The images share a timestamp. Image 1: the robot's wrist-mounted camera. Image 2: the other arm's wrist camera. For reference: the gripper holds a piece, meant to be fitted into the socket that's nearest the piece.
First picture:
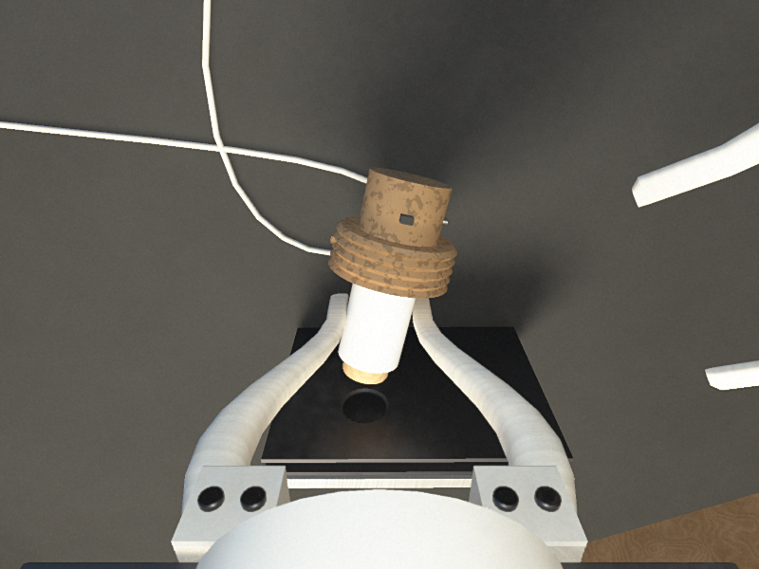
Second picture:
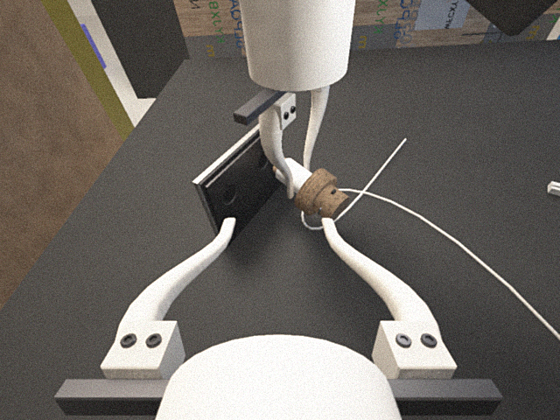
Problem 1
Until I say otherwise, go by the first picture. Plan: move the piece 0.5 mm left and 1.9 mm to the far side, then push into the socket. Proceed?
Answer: No. Tilt the piece's back end 13° left and 9° to the near side, pivoting on its tip. Then make that move, and guide it straight in.
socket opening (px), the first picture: (364, 405)
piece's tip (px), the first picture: (364, 371)
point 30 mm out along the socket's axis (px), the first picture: (362, 344)
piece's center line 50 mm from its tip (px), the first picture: (394, 247)
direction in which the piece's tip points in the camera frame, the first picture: [-0.21, 0.92, 0.33]
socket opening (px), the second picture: (263, 160)
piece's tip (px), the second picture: (278, 164)
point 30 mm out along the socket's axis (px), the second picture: (289, 169)
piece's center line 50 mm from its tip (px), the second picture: (318, 194)
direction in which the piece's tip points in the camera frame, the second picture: [-0.71, -0.60, 0.37]
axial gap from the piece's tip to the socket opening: 18.8 mm
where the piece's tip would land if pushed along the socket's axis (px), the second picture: (263, 159)
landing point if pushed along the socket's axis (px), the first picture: (365, 408)
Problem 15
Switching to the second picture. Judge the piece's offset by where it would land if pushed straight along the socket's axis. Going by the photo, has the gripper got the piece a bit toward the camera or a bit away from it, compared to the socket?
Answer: A bit toward the camera, 1.8 mm.
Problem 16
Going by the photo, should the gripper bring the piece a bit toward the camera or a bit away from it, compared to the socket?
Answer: A bit away from the camera, 1.8 mm.
